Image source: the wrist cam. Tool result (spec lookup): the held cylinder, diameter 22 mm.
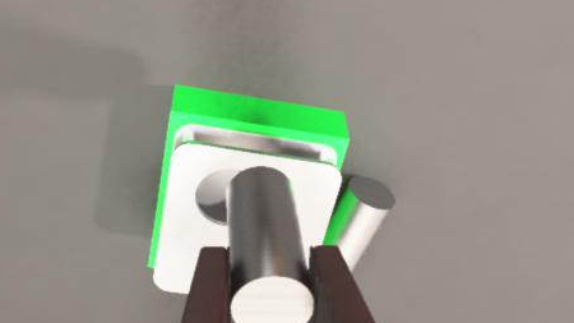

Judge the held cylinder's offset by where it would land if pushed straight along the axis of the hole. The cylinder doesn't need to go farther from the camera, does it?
Yes, it does.
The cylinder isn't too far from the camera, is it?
No, it isn't.
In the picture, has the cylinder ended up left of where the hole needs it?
No
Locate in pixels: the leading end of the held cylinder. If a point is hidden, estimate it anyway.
(259, 194)
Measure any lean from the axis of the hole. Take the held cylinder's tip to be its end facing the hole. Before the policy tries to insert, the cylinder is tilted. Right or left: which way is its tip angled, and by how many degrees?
Left, 2.1 degrees
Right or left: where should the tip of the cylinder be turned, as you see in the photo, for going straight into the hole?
right
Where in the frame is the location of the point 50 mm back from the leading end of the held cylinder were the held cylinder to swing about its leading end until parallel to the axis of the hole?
(264, 299)
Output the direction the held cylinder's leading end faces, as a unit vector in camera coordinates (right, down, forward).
[-0.03, -0.57, 0.82]
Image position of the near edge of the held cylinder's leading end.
(260, 166)
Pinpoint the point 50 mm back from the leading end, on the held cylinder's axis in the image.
(271, 301)
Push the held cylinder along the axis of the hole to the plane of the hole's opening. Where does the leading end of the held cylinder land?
(257, 134)
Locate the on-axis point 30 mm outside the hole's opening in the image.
(229, 245)
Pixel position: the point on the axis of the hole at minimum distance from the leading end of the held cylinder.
(228, 262)
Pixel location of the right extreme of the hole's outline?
(264, 197)
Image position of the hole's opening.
(229, 198)
